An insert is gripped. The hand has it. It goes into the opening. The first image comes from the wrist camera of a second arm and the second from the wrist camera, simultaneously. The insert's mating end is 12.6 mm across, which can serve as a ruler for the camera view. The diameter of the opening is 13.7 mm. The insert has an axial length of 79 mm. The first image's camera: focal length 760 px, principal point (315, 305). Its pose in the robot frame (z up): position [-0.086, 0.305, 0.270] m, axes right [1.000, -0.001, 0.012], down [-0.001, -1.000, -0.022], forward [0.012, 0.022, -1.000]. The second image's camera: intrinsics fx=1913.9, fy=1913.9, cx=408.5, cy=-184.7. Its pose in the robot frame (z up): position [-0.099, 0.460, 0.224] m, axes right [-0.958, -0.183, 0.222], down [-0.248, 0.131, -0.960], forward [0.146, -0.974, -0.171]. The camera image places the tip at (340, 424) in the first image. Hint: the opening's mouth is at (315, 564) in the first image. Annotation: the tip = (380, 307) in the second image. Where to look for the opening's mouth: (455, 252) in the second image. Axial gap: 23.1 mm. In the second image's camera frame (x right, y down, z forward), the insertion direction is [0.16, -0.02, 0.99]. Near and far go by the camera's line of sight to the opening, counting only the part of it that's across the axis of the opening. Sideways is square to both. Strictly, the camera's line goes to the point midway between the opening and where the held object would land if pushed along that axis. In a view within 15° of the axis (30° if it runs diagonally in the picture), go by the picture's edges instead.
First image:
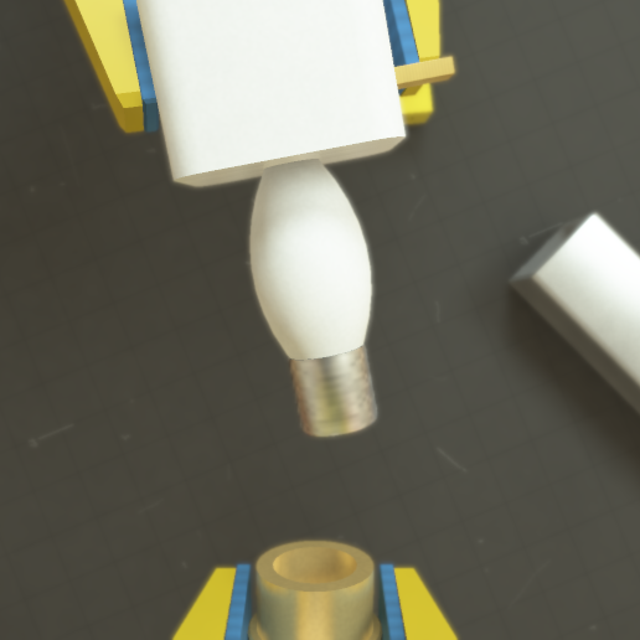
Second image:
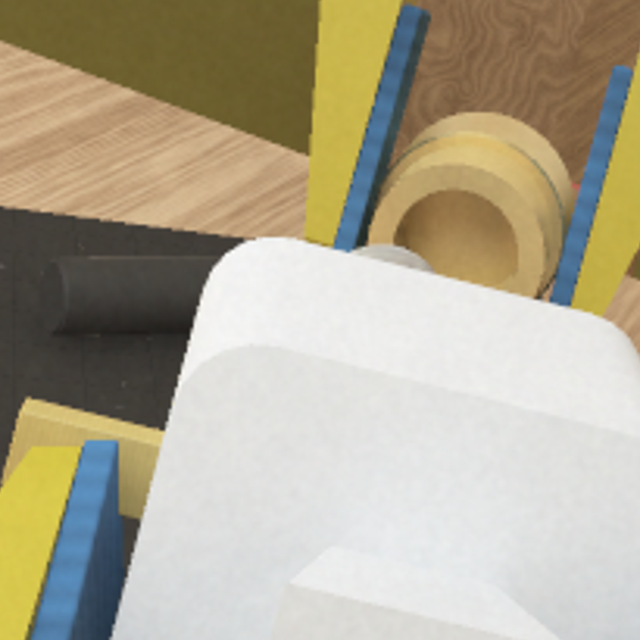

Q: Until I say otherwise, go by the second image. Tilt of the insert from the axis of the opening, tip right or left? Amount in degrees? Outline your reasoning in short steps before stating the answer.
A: Tip at (380, 307)
50 mm back along its center line: (390, 523)
If it were straight, that would be at (258, 503)
The difference has a component of 124.3 px right
At about 14.51 px/mm, that's 124.3 / 14.51 = 8.6 mm
Its tail end leans asin(8.6 / 50) = 10° that way, so its tip points left
Answer: left, 10°
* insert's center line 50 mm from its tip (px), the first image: (281, 111)
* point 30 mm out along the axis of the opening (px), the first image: (315, 382)
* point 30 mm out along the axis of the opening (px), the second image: (412, 332)
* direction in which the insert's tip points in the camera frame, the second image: [-0.03, -0.04, 1.00]
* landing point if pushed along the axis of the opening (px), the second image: (417, 248)
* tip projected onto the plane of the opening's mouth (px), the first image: (339, 562)
